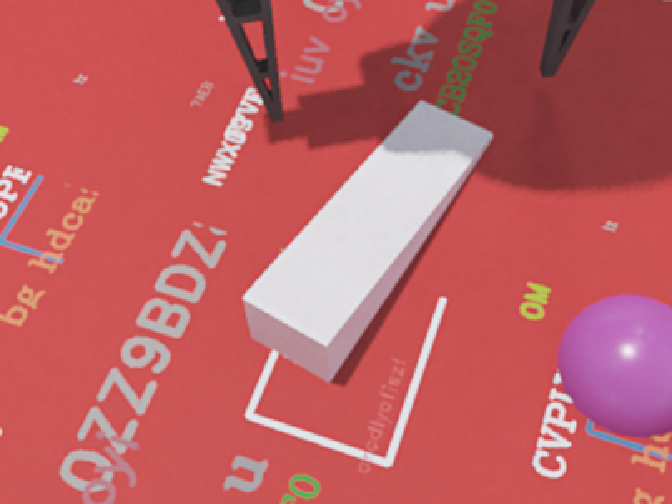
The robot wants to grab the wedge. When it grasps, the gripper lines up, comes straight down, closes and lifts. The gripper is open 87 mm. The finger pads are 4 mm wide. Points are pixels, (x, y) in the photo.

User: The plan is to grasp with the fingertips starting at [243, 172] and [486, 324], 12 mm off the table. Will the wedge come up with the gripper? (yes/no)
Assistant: yes
